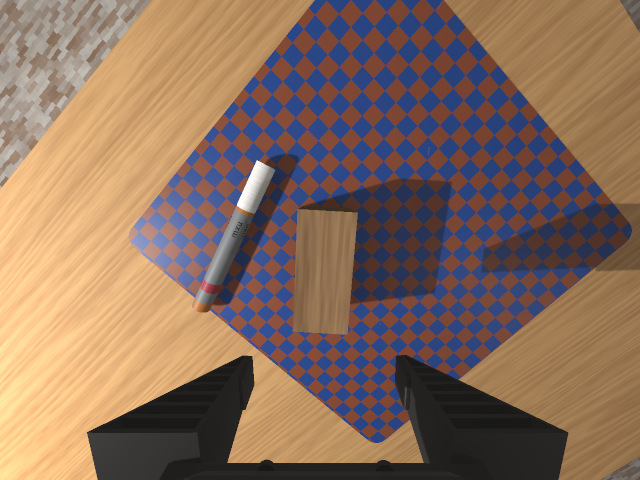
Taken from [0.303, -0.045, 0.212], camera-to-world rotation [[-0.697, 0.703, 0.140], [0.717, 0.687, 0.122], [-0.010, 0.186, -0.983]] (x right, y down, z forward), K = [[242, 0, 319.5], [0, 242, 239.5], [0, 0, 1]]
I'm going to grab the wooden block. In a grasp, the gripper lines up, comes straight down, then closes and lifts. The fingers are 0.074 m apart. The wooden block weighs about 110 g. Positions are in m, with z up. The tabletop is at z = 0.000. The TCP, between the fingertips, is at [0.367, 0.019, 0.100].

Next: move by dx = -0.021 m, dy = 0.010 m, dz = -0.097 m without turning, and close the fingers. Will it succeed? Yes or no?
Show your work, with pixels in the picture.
Open fingertips: [306, 286] and [387, 285]
Their height above the table: 0.003 m
Way in: a finger hits the wooden block at [300, 320].
Answer: No
